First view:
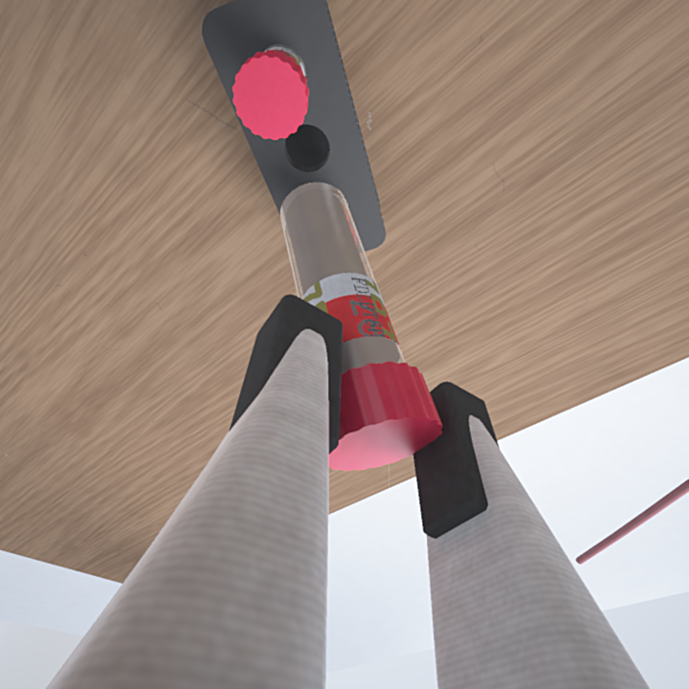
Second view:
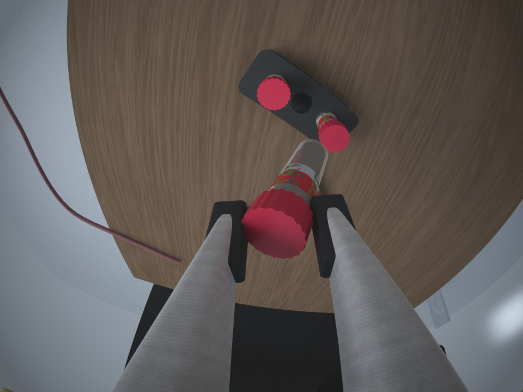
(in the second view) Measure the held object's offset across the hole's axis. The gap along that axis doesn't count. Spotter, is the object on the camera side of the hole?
No
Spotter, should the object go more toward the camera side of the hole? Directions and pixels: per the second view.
Yes
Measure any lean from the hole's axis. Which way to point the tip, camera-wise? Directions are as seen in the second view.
Toward the camera.
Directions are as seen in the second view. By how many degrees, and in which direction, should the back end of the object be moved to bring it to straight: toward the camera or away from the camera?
9°, away from the camera
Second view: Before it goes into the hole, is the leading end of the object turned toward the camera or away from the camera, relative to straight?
away
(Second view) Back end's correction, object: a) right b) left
a
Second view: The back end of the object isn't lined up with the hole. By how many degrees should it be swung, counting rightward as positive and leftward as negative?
+15°
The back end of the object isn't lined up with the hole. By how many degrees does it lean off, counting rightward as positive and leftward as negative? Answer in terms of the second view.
-15°
